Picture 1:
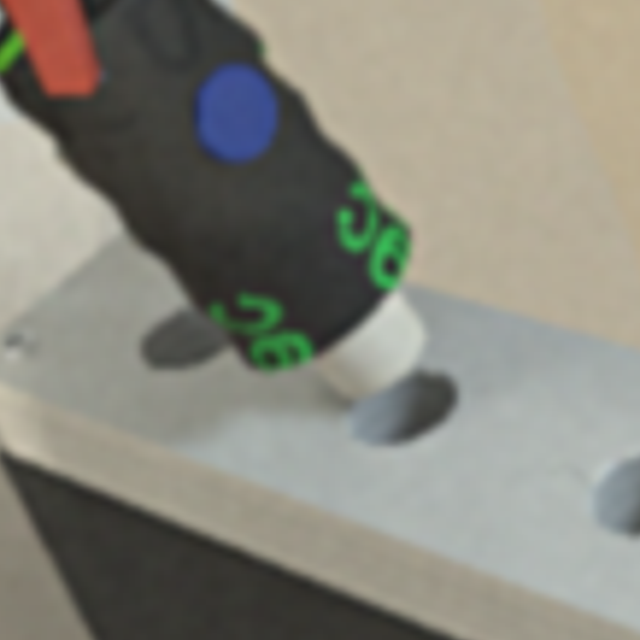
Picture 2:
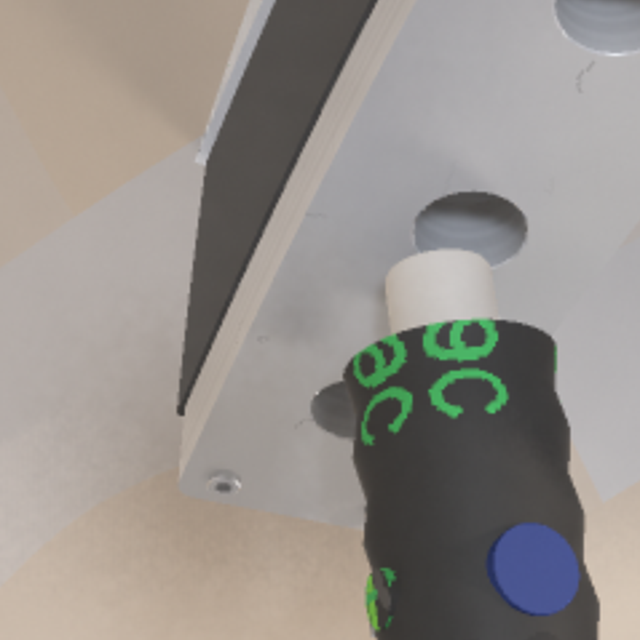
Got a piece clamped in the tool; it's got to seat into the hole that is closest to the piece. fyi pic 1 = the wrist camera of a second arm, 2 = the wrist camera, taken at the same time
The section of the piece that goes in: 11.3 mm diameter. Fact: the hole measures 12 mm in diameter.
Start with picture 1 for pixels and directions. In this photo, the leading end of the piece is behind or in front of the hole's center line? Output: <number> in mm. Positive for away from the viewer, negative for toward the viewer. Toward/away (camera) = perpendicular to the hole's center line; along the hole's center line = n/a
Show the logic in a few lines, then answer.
Picture 1: tip at (382, 359), hole at (401, 406)
Picture 2: tip at (437, 273), hole at (470, 233)
Let g be the gap along the axis, d the offset away from picture 1's camera, and s the offset to the right in picture 1
s ≈ -0.1 mm
In picture 1 it looks 5.3 mm out along the axis: 0.81 g + 0.59 d = 5.3
In picture 2 it looks -3.6 mm across the axis (right is positive): -0.88 d - 0.47 s = -3.6
Solving: g = 3.5 mm, d = 4.1 mm
Final answer: 4.1
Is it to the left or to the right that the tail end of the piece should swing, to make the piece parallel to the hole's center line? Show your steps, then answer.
Tip at (382, 359)
30 mm back along its center line: (208, 157)
If it were straight, that would be at (292, 121)
The difference has a component of 91.8 px to the left
At about 10.29 px/mm, that's 91.8 / 10.29 = 8.9 mm
Its tail end leans asin(8.9 / 30) = 17° that way, so its tip points to the right
Final answer: right
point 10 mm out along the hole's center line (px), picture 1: (373, 332)
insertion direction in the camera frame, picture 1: [0.26, 0.74, 0.61]
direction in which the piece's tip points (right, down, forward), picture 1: [0.54, 0.64, 0.55]
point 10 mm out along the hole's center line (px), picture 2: (473, 303)
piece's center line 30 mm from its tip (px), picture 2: (476, 544)
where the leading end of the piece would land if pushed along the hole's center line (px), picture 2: (437, 248)
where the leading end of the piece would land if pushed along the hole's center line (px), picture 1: (391, 385)
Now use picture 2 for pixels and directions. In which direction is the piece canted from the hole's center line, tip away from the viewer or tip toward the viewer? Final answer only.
toward
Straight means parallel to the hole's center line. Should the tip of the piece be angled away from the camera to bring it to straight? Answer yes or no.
yes
